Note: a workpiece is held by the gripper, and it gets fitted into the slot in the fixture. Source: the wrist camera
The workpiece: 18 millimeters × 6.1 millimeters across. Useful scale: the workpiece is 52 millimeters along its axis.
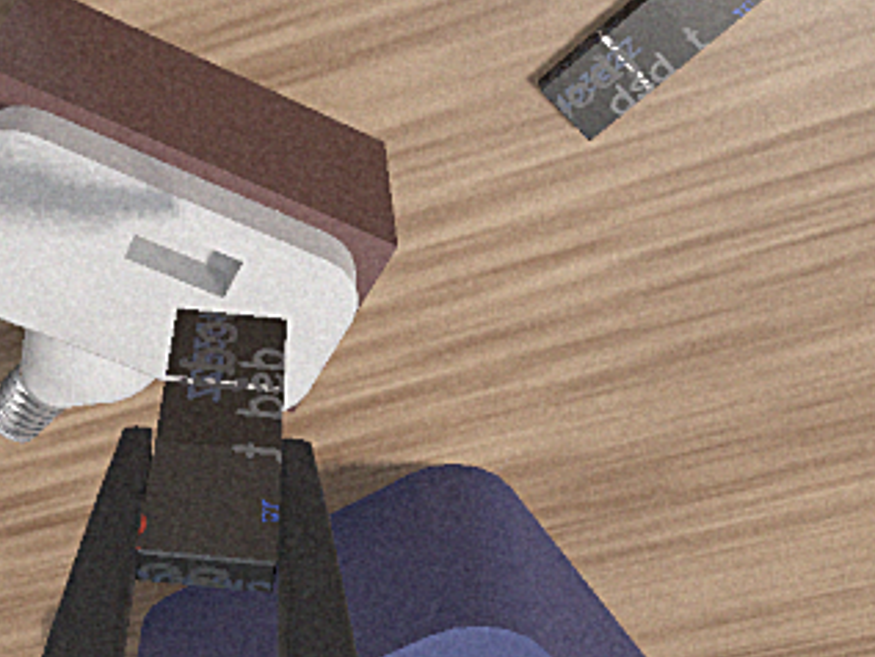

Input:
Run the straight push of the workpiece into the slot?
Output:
No. Swing the workpiece's back end 4 deg nearer to the camera, pivoting on its tip. Roll it 20 deg clockwise, as seen from its back end. Move the workpiece 9.8 mm to the left and 12.2 mm further from the camera. Then slide it straight in.
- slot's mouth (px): (183, 259)
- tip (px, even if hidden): (230, 326)
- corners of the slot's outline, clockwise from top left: (141, 219), (243, 262), (223, 298), (123, 257)
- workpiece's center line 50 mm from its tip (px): (206, 561)
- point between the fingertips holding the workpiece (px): (216, 452)
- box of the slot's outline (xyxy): [123, 219, 243, 298]
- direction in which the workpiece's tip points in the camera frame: [0.02, -0.62, 0.78]
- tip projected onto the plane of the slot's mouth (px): (241, 212)
